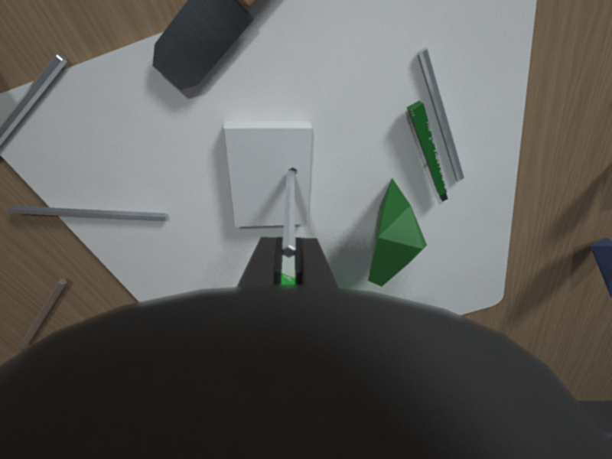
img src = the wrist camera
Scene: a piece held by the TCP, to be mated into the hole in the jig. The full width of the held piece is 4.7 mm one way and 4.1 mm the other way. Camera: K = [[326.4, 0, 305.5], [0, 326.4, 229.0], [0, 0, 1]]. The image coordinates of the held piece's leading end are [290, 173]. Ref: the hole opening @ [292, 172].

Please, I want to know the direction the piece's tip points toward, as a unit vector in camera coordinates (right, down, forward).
[-0.04, -0.46, 0.89]
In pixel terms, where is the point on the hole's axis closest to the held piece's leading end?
[292, 173]
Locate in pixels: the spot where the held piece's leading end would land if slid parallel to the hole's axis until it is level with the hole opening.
[290, 172]
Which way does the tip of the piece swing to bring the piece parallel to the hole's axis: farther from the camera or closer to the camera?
closer
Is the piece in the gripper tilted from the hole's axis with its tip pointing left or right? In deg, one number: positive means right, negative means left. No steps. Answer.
3
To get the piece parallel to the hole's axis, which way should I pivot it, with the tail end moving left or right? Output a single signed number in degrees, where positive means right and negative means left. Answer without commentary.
3
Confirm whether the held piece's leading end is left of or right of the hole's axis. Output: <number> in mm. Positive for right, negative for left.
-1.2
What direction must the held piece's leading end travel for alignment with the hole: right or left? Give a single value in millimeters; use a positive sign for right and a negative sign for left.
1.2
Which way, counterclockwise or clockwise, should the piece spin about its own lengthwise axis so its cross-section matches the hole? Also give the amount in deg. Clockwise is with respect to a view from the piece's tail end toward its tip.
Unclear from this view: probably between 6° clockwise and 24° counterclockwise. I'd look again from closer, or from another side.
